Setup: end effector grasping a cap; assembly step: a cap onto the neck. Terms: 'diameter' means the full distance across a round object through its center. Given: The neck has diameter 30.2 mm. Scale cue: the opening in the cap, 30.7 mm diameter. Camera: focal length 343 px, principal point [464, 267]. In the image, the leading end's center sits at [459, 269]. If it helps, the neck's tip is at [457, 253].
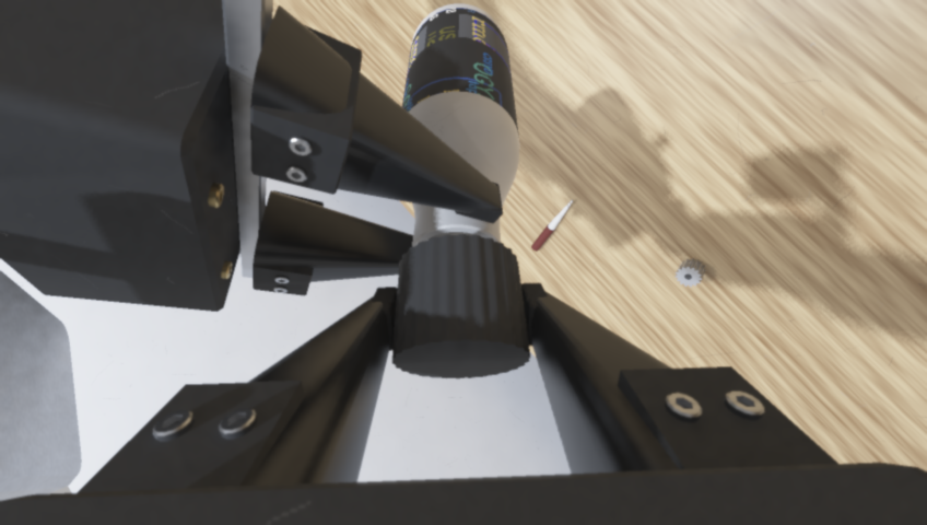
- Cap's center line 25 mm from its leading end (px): [461, 350]
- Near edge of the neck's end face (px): [457, 227]
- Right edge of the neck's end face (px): [499, 254]
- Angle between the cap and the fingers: 35°
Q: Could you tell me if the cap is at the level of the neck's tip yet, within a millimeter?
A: No
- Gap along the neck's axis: 11.0 mm
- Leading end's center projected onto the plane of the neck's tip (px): [459, 239]
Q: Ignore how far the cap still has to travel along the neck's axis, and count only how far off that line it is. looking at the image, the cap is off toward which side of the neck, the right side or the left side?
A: the right side
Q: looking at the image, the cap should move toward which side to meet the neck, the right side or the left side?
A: the left side
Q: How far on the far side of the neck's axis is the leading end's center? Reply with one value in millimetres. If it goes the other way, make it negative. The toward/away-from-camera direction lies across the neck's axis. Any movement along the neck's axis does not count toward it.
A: -8.3
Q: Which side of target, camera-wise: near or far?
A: Near.
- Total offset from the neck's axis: 8.3 mm
